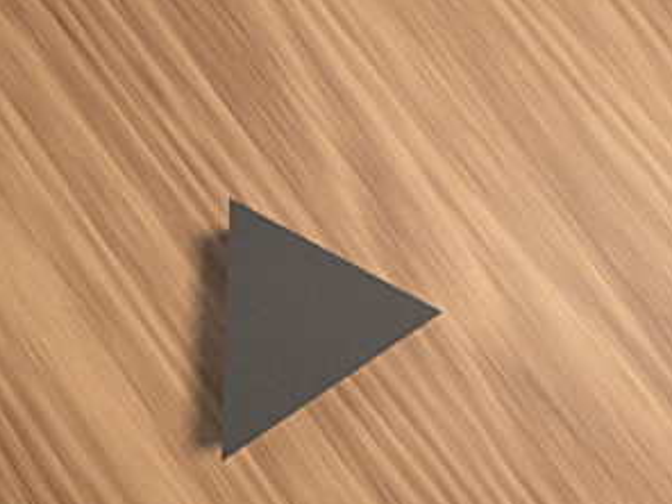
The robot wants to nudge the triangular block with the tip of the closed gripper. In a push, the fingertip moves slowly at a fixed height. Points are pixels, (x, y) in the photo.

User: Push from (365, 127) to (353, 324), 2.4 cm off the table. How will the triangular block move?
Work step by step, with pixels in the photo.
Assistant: In the photo, it goes mostly down.
The center of mass is at (304, 324).
The push's line passes right of the center of mass.
Pushing down, right of the center of mass, turns it clockwise.
Answer: It slides, and turns clockwise by about 25° (seen from above).
